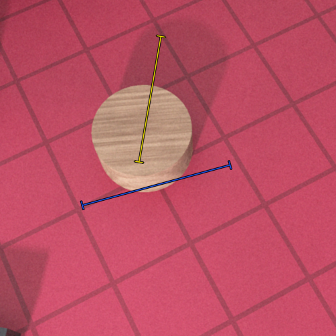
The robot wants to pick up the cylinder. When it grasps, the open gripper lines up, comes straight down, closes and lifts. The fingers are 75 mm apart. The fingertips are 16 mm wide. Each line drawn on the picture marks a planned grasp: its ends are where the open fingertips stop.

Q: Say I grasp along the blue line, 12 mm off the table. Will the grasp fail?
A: Yes.
